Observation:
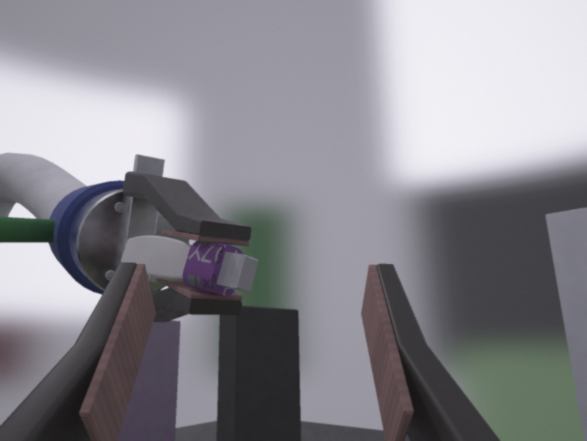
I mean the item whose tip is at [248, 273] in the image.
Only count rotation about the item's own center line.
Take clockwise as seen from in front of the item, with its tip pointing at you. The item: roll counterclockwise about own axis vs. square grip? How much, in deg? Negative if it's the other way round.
-12
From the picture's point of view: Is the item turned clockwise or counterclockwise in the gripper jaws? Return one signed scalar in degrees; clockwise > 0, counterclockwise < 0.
12
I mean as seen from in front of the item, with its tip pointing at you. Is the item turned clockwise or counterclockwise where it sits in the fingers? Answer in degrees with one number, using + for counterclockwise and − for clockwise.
-12
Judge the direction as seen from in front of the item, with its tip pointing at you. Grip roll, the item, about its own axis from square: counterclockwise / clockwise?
clockwise
